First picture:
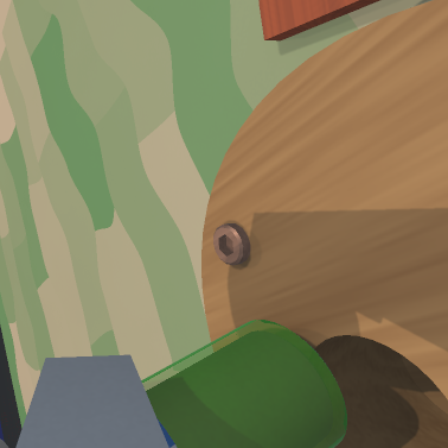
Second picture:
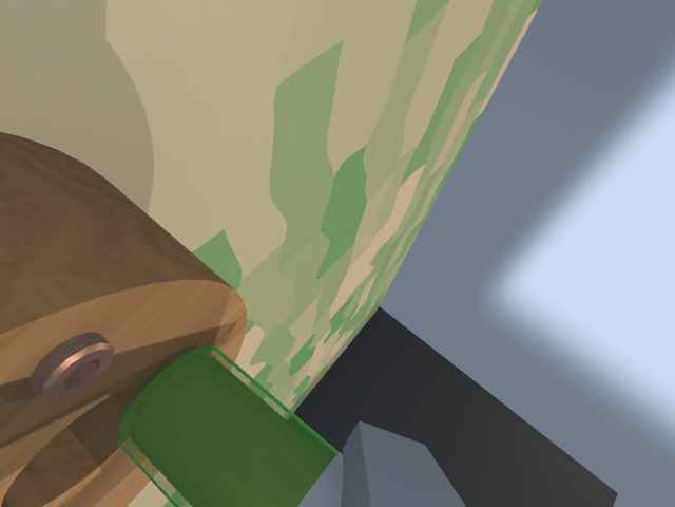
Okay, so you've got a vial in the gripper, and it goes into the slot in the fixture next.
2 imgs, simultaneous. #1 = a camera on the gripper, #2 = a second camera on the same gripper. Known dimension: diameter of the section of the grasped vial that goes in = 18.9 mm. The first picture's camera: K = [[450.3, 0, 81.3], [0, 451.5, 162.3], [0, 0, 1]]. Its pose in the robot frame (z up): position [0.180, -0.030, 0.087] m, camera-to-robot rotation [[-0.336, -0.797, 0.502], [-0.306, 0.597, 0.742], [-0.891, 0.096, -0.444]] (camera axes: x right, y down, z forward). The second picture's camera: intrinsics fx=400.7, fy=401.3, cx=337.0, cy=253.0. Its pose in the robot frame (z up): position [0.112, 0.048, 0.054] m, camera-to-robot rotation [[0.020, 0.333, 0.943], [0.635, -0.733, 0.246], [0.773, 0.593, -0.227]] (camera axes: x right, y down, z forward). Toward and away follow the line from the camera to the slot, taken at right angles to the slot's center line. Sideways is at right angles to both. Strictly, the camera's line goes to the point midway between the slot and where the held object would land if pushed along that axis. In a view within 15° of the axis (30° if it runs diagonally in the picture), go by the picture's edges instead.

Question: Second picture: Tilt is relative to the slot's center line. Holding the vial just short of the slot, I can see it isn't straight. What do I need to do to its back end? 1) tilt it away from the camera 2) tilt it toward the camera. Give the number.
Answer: 1
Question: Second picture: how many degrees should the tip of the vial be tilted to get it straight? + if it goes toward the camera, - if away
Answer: +7.0°
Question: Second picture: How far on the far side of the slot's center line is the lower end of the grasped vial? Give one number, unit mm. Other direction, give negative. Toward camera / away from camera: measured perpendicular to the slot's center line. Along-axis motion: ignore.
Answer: 4
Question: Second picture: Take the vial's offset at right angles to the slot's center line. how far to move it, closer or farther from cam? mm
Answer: closer, 4 mm
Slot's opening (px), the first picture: x=376, y=417
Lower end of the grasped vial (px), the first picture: x=288, y=379
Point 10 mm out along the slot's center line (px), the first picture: x=325, y=446
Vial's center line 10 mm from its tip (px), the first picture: x=242, y=410
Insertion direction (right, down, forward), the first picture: [0.89, -0.10, 0.44]
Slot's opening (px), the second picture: x=89, y=445
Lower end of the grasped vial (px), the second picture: x=171, y=392
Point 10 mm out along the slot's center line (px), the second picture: x=138, y=500
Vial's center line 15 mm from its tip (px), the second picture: x=239, y=458
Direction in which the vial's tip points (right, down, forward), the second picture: [-0.79, -0.52, 0.32]
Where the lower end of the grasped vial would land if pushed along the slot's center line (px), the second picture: x=165, y=387
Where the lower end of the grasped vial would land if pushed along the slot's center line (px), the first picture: x=293, y=376
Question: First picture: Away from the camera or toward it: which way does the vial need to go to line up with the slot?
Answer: toward
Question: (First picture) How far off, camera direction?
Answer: 9 mm too far from the camera.
